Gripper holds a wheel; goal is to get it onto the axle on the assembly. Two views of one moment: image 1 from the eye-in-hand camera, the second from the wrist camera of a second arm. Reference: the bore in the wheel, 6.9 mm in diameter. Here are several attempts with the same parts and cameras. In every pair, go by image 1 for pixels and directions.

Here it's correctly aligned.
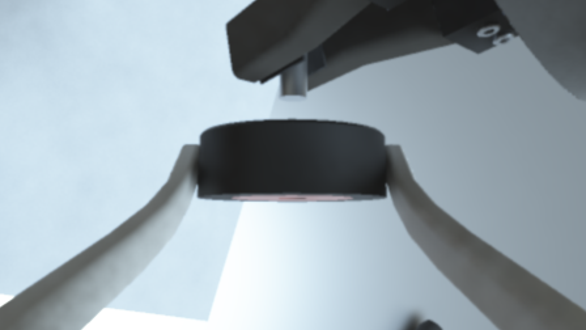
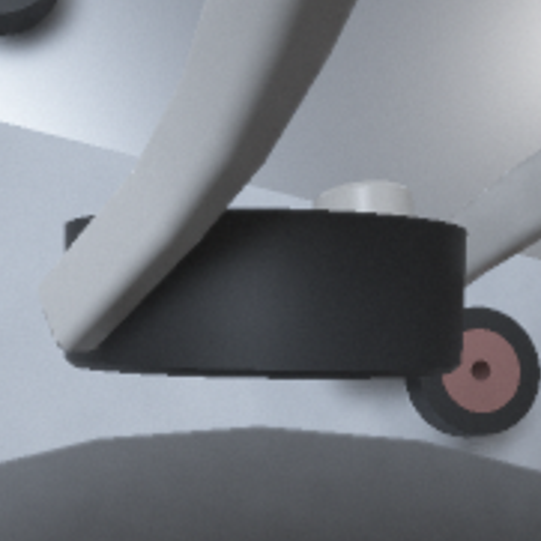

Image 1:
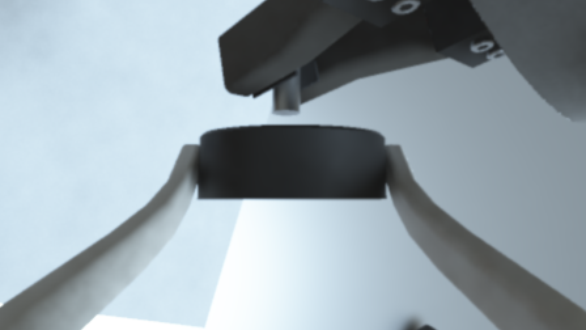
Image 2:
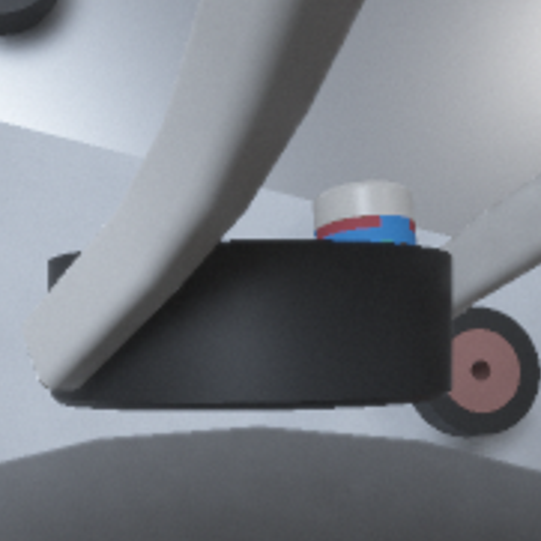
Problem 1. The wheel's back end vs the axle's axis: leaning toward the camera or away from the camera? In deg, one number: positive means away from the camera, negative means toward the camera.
2.5
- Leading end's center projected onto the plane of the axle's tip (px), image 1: (292, 113)
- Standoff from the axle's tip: 0.0053 m

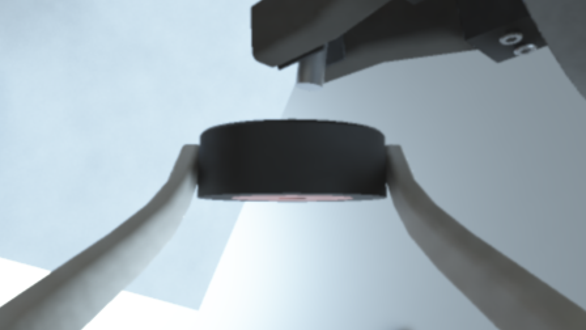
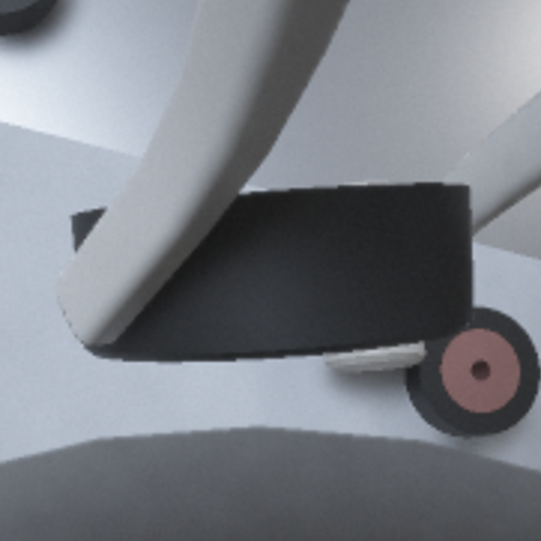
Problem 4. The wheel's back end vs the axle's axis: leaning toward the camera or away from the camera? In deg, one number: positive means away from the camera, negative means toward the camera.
0.7
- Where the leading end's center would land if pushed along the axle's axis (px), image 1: (298, 85)
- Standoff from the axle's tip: 0.0118 m

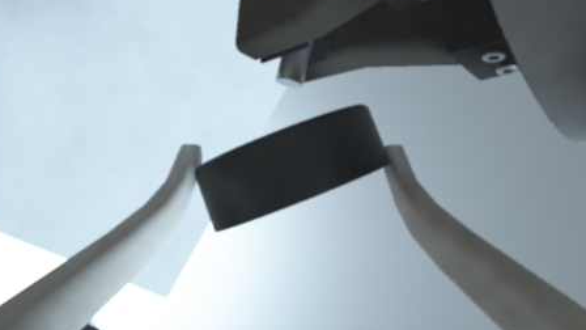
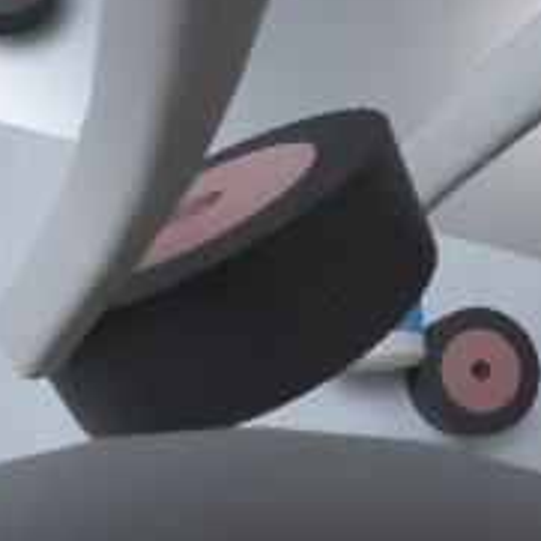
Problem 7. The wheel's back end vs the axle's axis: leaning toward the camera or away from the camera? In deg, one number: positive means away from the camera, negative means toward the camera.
3.9
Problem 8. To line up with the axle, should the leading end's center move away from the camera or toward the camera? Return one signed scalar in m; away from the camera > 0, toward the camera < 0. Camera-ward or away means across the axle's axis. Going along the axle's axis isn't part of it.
-0.0004
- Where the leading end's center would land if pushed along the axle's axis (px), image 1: (294, 85)
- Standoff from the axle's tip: 0.0128 m

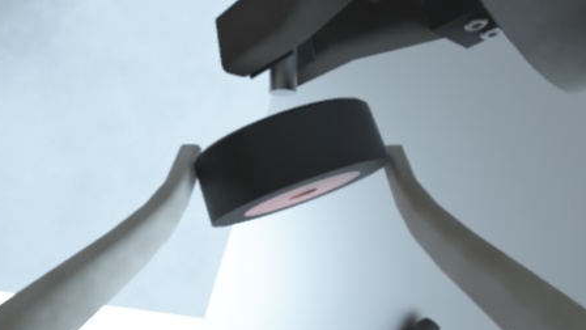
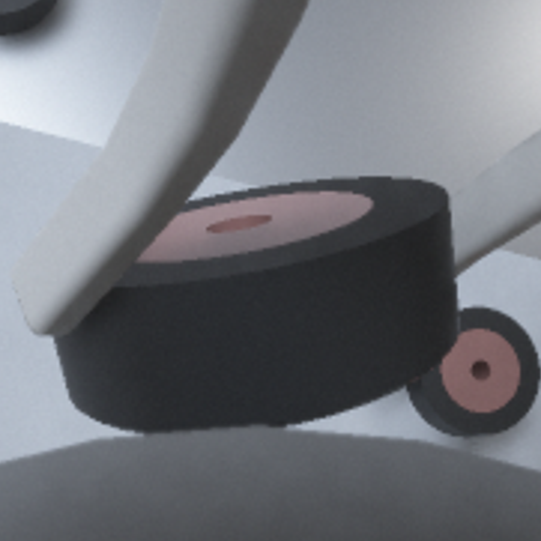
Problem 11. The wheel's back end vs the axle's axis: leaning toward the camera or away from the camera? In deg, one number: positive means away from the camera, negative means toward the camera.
-4.4
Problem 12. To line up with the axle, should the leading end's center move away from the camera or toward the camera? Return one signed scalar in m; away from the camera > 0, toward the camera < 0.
-0.0001
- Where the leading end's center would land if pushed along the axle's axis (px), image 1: (282, 93)
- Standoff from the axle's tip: 0.0099 m

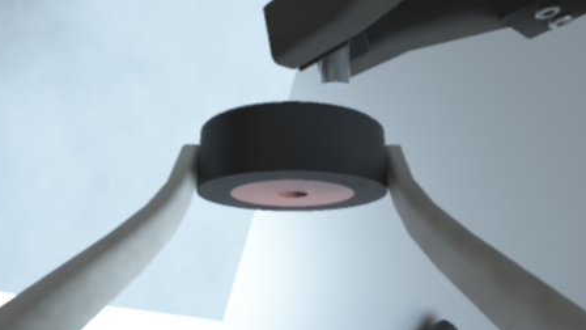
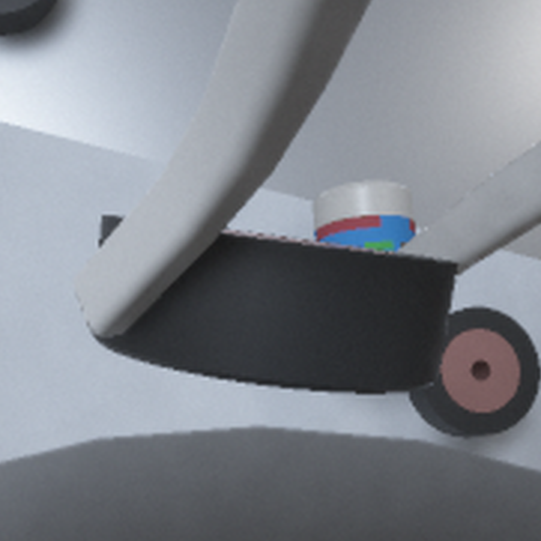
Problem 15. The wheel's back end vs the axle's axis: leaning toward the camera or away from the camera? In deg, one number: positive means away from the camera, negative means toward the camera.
-9.0
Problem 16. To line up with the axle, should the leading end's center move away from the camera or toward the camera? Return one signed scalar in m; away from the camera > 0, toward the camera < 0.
-0.0079
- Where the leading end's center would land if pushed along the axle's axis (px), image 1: (293, 94)
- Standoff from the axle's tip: 0.0092 m
